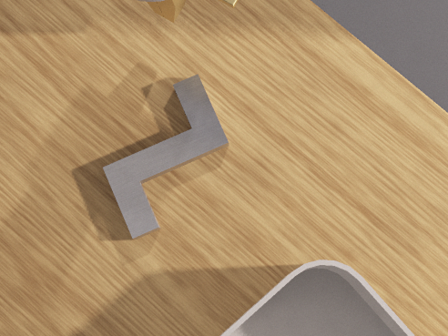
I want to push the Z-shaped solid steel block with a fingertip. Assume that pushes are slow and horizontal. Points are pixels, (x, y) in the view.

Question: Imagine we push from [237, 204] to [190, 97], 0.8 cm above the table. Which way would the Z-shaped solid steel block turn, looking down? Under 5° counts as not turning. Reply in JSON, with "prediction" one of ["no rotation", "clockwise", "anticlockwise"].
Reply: {"prediction": "anticlockwise"}
